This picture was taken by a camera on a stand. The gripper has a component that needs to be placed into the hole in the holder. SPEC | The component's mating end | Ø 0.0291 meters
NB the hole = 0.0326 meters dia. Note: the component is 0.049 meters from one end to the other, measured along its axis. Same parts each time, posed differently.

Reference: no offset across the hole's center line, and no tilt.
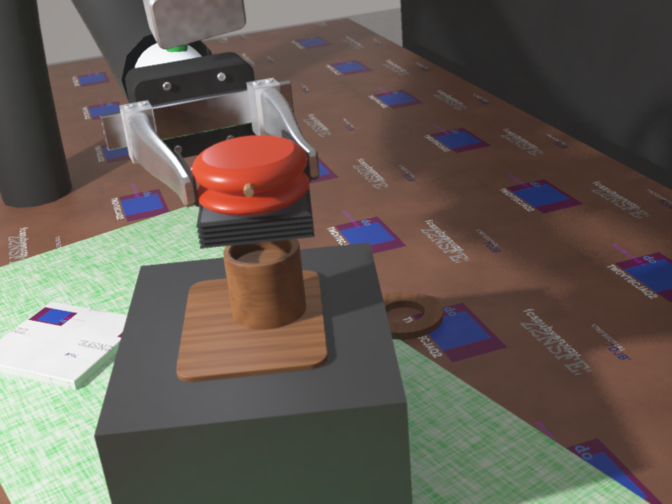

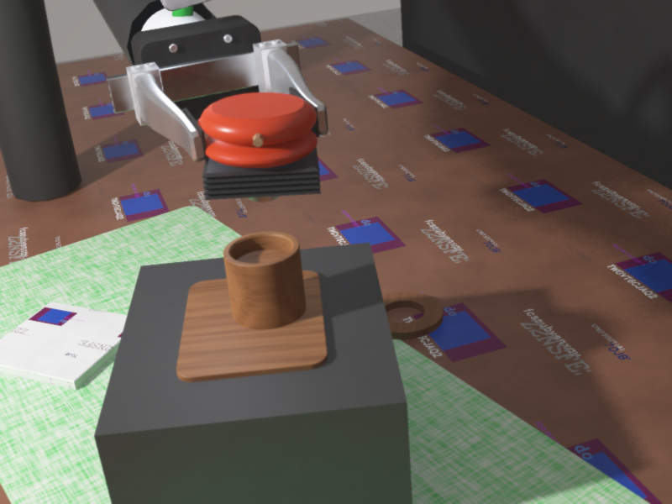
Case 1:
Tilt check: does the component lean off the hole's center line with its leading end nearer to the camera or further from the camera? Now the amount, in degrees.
nearer, 1°
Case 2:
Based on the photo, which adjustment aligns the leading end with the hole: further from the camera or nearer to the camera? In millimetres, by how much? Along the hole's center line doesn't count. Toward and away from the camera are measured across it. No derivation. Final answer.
nearer, 5.8 mm
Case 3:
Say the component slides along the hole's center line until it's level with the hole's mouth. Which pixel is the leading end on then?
[270, 241]

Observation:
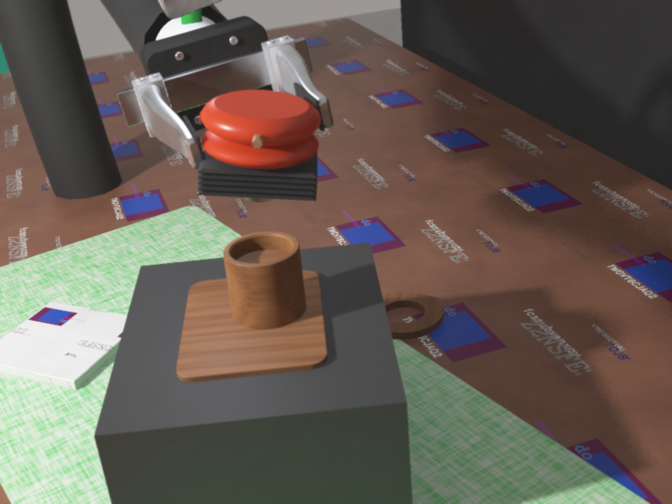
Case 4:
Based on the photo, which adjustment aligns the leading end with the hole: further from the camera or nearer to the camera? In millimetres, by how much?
further, 1.6 mm
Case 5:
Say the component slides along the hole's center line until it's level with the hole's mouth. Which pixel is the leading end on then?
[266, 248]

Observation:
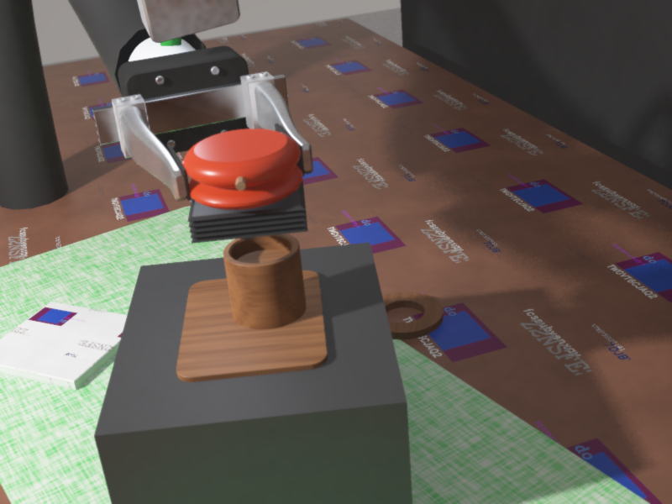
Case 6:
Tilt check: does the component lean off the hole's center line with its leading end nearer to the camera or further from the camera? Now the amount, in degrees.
0°
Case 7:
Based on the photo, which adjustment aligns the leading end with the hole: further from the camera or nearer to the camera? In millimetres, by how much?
further, 3.7 mm
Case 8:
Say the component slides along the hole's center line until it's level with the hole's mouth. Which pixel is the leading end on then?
[255, 251]

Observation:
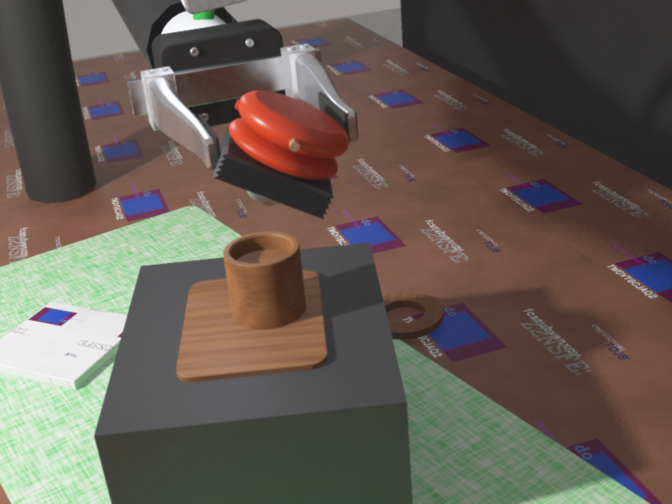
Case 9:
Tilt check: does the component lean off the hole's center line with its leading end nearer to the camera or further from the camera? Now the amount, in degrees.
nearer, 1°
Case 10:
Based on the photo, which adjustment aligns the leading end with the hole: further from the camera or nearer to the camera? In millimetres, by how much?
further, 3.9 mm
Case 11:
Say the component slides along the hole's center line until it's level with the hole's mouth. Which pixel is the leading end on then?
[269, 250]

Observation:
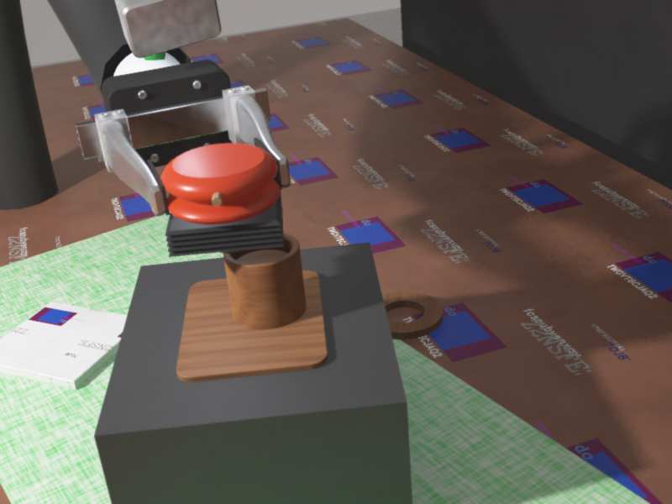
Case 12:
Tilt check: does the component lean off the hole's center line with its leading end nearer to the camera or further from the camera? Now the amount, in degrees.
0°
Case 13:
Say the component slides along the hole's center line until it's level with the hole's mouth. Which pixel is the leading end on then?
[231, 251]

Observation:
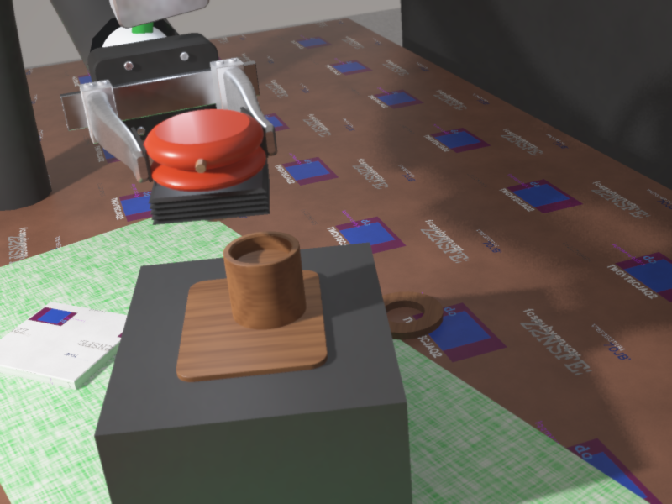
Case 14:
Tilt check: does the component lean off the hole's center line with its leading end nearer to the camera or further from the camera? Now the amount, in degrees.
further, 2°
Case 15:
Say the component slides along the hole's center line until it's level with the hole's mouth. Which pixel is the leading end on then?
[222, 252]
